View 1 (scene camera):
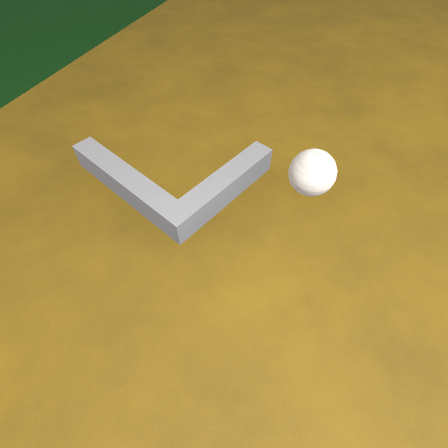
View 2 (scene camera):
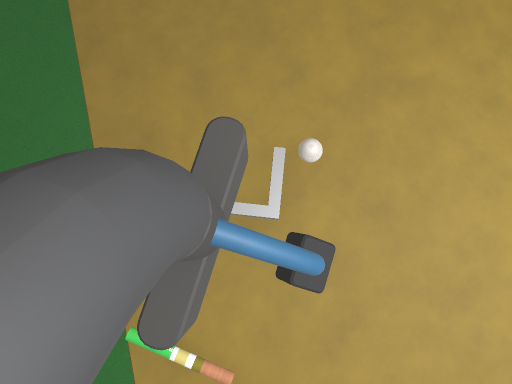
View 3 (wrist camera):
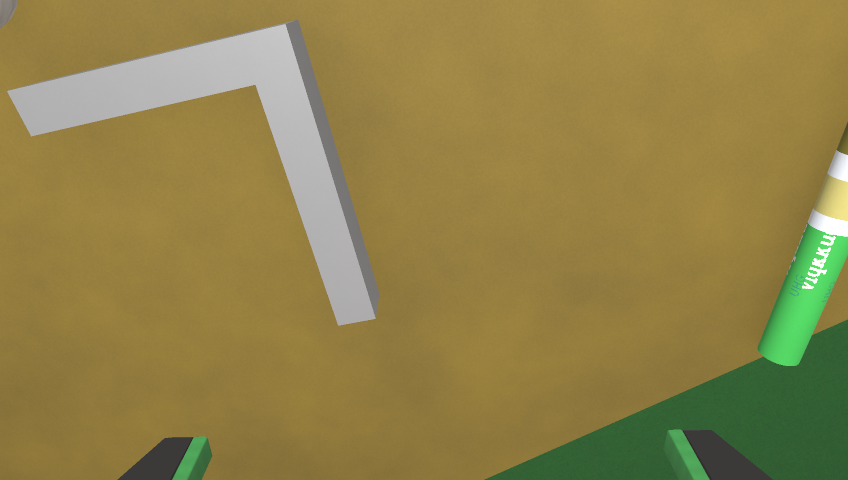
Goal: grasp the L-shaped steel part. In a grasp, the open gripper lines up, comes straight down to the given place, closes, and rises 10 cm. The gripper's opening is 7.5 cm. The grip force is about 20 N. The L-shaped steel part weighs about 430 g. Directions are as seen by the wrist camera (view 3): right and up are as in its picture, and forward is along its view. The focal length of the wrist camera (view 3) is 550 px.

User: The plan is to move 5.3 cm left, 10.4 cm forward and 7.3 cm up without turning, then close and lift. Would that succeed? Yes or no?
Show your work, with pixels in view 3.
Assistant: Open fingertips: (174, 130) and (385, 125)
Their height above the table: 0.8 cm
Way in: clear.
The fingers overlap it by 1.1 cm from their tips.
Width at the pads: 1.6 cm
Once gripped, the pads press on it about 10° from head-on.
Weight: about 430 g
Center of mass: (249, 143), 2.0 cm horizontally from the middle of where it's gripped
The pads can hold that.
Answer: Yes

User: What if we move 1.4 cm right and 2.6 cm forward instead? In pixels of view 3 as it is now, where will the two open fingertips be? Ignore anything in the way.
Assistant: (323, 399) and (677, 394)

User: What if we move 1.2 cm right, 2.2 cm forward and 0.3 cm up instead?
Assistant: (309, 393) and (675, 387)

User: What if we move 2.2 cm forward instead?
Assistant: (252, 404) and (616, 399)

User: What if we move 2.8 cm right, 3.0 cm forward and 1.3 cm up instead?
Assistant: (390, 334) and (733, 328)

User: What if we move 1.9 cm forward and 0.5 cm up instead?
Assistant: (248, 384) and (622, 378)

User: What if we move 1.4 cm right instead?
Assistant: (295, 444) and (750, 438)

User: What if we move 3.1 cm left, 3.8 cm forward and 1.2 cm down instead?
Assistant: (142, 436) and (461, 431)
